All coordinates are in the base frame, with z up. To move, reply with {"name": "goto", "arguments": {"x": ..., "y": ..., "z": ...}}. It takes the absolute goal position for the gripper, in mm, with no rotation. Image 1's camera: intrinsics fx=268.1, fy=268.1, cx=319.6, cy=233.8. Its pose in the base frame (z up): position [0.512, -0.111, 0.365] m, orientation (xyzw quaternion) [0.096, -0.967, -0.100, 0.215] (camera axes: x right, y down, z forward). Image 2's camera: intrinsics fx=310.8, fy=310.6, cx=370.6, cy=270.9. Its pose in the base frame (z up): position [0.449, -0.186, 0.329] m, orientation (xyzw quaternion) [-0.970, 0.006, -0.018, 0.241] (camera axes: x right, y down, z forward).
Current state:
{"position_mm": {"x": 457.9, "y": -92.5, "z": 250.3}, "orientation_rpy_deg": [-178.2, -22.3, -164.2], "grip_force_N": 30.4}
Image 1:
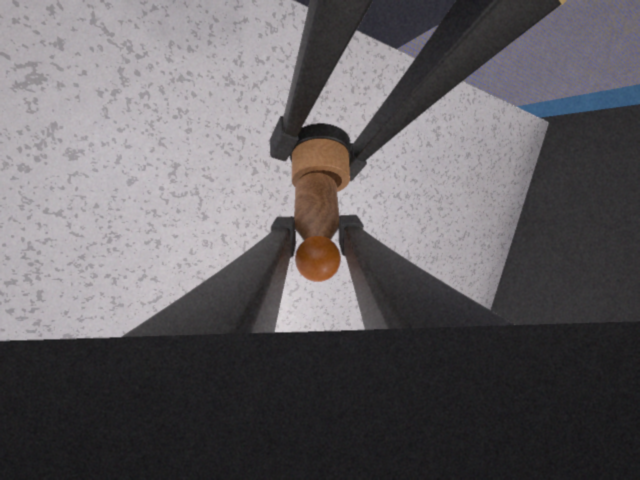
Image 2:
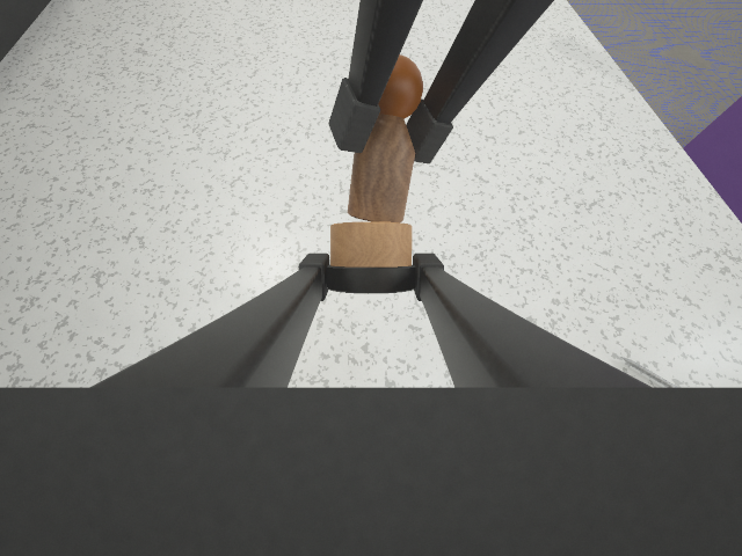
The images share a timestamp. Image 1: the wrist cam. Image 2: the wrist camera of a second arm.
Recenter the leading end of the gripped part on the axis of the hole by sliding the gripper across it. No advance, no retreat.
{"name": "goto", "arguments": {"x": 456.2, "y": -93.6, "z": 252.0}}
